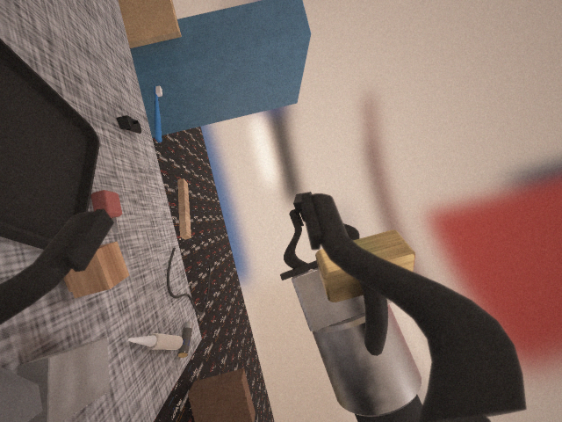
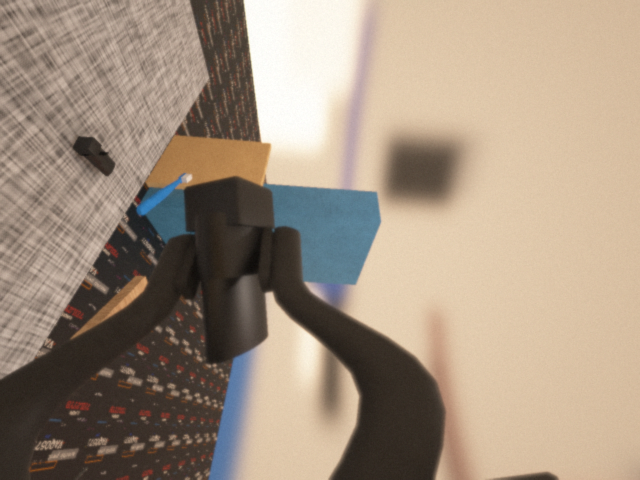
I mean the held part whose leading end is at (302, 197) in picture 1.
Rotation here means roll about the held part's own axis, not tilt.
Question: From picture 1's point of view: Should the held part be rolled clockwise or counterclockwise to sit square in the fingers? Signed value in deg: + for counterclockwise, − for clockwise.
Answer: 22
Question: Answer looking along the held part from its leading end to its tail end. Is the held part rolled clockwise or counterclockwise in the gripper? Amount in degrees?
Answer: Clockwise, 22°
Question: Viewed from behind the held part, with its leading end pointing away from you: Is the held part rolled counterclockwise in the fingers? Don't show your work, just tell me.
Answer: Yes
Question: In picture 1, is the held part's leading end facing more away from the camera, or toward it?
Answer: Toward
